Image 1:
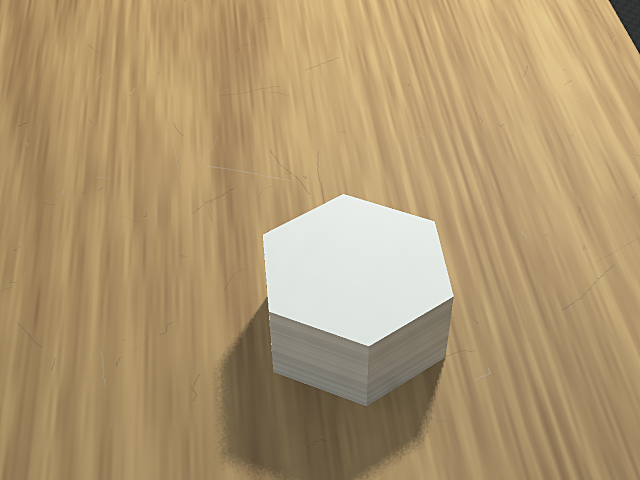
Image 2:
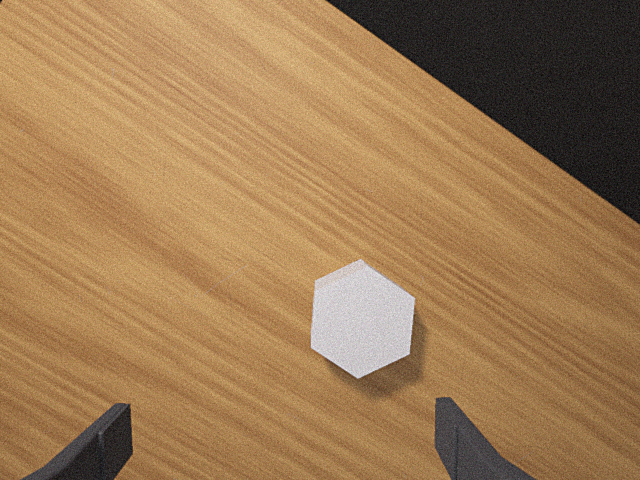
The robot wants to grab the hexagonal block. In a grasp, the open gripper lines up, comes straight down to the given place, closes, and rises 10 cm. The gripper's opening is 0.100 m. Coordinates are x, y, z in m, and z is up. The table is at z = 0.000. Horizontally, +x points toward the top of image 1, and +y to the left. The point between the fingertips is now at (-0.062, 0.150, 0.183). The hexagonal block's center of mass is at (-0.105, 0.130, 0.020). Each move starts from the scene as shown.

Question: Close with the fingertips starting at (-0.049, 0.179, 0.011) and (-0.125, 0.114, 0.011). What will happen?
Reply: A finger hits the hexagonal block on the way in.

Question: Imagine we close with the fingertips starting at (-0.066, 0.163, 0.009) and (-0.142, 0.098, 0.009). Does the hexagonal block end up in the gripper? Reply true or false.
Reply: true

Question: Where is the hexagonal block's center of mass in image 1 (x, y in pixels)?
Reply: (354, 296)

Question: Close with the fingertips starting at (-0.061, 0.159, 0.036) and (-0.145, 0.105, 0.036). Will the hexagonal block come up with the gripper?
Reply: Yes

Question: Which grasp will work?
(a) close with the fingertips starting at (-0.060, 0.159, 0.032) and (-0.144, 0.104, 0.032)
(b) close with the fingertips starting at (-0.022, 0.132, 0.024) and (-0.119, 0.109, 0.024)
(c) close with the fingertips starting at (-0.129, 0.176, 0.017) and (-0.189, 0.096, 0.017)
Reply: (a)

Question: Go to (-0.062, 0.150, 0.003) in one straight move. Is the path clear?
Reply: No.

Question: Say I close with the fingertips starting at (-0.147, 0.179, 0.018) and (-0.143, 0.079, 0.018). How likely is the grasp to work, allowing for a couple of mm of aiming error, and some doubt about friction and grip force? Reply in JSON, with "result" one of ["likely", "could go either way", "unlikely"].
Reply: {"result": "unlikely"}

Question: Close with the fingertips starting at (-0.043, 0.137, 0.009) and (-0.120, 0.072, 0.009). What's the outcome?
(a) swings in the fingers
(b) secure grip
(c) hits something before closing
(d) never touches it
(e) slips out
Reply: e

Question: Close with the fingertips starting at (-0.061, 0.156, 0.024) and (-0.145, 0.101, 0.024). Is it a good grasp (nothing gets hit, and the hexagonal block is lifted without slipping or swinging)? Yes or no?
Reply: Yes

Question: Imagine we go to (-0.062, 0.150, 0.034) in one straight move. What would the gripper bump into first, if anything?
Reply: The hexagonal block

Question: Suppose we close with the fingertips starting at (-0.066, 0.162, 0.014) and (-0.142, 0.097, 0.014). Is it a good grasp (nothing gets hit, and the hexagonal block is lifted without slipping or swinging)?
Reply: Yes.

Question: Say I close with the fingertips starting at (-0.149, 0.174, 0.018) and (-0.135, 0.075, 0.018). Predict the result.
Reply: It slips out as the fingers close.

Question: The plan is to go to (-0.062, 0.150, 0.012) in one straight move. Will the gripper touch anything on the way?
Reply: Yes
